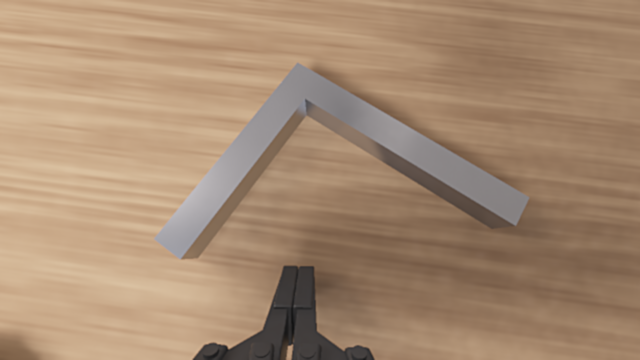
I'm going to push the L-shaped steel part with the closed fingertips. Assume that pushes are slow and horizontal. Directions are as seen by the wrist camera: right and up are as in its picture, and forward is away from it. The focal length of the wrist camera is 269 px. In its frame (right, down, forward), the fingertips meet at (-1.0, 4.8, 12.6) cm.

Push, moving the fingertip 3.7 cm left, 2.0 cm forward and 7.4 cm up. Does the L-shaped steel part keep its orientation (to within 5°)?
No
